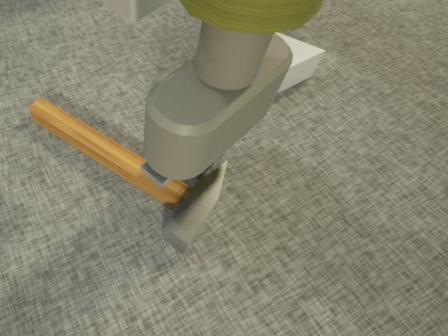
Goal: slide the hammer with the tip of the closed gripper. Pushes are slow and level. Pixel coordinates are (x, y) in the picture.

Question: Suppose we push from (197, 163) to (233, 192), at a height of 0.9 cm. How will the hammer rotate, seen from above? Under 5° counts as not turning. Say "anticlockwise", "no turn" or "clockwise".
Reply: clockwise

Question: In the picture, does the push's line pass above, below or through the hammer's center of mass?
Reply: Above it

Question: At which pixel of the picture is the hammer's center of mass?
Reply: (183, 201)
